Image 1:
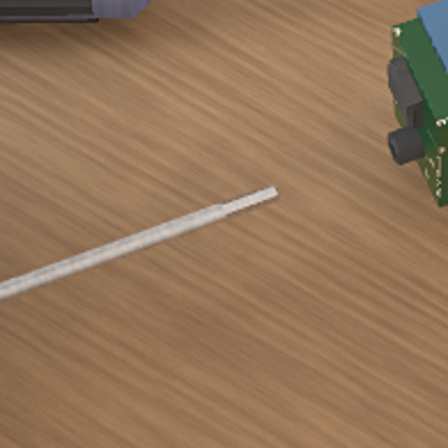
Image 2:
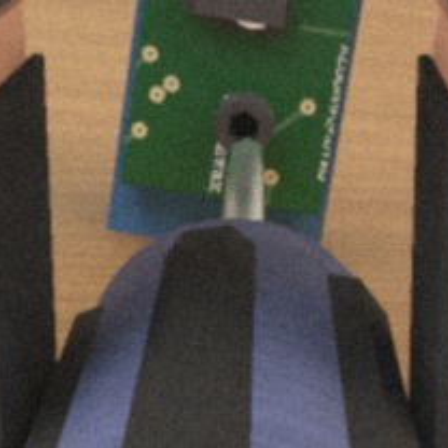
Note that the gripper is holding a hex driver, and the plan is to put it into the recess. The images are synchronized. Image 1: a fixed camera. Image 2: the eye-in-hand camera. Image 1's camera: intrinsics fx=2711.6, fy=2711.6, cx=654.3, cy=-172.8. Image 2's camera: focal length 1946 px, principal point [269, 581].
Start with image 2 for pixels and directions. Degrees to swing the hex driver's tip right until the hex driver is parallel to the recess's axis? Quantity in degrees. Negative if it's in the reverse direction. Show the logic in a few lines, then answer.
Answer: Tip at [246, 154]
50 mm back along its center line: [240, 266]
If it were straight, that would be at [233, 267]
The difference has a component of 6.4 px right
At about 13.62 px/mm, that's 6.4 / 13.62 = 0.5 mm
Its tail end leans asin(0.5 / 50) = 1° that way, so its tip points left
So: 1
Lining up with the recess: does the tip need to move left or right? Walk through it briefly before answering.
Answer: Tip at [246, 154], recess at [243, 127]
Gap along the axis ≈ 22.7 mm
Pushed straight in, it lands at [250, 120]
Its miss has a component of 7.4 px right
Scale that way ≈ 9.24 px/mm
Offset = 7.4 / 9.24 = 0.8 mm
So: Left
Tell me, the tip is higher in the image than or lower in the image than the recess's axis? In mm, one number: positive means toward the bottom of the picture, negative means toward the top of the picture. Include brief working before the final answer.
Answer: Tip at [246, 154], recess at [243, 127]
Gap along the axis ≈ 22.7 mm
Pushed straight in, it lands at [250, 120]
Its miss has a component of 7.7 px toward the top of the picture
Scale that way ≈ 9.39 px/mm
Offset = 7.7 / 9.39 = 0.8 mm
So: -0.8
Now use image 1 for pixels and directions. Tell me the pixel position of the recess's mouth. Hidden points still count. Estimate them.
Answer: [392, 149]
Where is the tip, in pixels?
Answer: [276, 191]
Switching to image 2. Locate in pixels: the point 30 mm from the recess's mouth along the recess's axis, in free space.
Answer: [236, 176]
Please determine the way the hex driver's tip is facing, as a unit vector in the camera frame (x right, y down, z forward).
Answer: [0.00, -0.37, 0.93]
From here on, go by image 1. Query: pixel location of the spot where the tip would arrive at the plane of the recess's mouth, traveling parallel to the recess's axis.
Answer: [393, 150]
